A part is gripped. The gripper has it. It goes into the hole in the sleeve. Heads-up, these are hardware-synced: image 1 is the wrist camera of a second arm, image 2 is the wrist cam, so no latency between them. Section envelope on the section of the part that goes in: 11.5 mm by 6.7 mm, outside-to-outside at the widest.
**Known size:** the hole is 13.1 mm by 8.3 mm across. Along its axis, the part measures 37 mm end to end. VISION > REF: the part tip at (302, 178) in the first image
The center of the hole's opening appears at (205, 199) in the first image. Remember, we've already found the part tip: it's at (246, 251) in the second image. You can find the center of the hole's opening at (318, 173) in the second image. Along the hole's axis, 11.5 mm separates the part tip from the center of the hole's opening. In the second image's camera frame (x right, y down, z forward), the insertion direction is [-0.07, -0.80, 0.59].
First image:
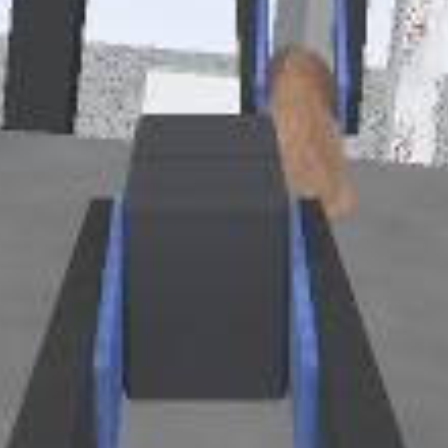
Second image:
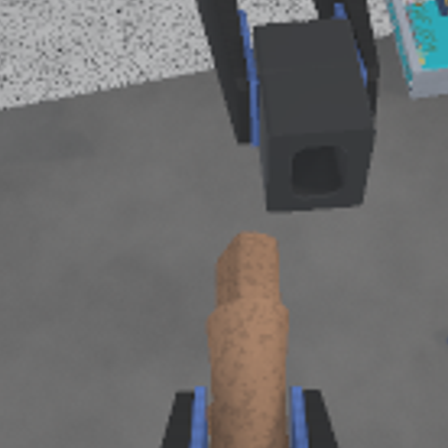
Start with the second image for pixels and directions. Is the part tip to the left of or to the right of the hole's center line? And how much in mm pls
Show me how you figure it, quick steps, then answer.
Tip at (246, 251), hole at (318, 173)
Gap along the axis ≈ 11.5 mm
Pushed straight in, it lands at (239, 188)
Its miss has a component of 79.9 px left
Scale that way ≈ 6.37 px/mm
Offset = 79.9 / 6.37 = 12.5 mm
So: 12.5 mm left
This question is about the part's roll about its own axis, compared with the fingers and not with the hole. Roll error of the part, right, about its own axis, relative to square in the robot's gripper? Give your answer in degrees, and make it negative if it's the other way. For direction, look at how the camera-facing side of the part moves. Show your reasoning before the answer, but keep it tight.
Across its tip, its midline runs from (226, 247) to (265, 255)
Square in the fingers, that would run from (225, 251) to (267, 251)
So it's rolled about 23° right
So: 23
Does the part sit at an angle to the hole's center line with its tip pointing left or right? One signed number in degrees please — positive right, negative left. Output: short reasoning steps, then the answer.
Tip at (246, 251)
20 mm back along its center line: (248, 378)
If it were straight, that would be at (260, 378)
The difference has a component of 11.9 px left
At about 7.34 px/mm, that's 11.9 / 7.34 = 1.6 mm
Its rear end leans asin(1.6 / 20) = 5° that way, so its tip points right
So: 5
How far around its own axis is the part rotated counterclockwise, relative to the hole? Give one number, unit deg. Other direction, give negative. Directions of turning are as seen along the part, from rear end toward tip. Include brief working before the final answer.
Across its tip, its midline runs from (226, 247) to (265, 255)
Matched to the hole, that would run from (225, 251) to (267, 251)
So it's rolled about 23° clockwise
So: -23
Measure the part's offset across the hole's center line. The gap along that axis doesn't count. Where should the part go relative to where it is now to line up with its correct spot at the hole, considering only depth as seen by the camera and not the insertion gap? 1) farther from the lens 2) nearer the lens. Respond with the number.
2
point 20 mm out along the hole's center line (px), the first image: (205, 137)
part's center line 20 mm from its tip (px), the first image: (301, 123)
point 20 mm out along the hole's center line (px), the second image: (338, 287)
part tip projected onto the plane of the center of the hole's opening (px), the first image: (311, 217)
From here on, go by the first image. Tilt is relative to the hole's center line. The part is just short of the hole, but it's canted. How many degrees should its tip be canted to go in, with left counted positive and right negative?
-5°
